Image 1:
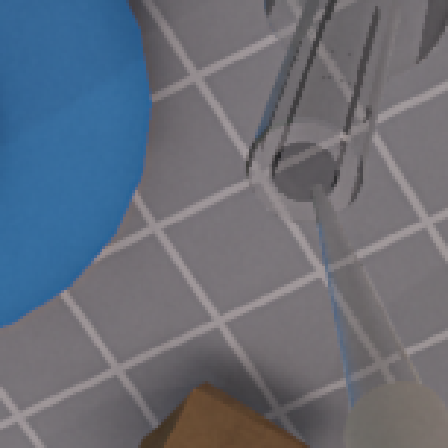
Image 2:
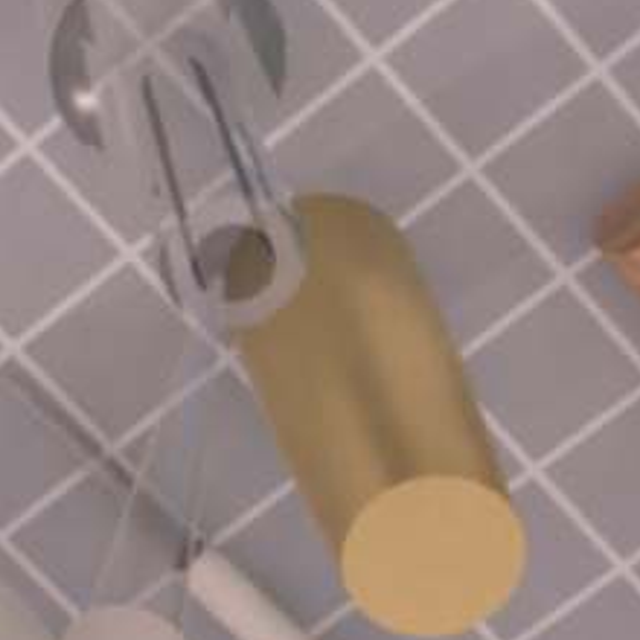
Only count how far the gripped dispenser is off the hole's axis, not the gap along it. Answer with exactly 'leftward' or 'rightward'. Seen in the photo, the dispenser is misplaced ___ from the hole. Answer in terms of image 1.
rightward
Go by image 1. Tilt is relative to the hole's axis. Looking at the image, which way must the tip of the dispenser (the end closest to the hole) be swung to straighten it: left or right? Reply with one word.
right
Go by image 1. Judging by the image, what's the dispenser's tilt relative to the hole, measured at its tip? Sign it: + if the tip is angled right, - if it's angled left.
-14°
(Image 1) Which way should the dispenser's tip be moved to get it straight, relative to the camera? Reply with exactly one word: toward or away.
toward
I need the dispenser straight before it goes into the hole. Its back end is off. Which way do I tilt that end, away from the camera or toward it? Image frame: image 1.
Away from the camera.
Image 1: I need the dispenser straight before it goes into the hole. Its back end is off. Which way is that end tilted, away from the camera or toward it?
Toward the camera.
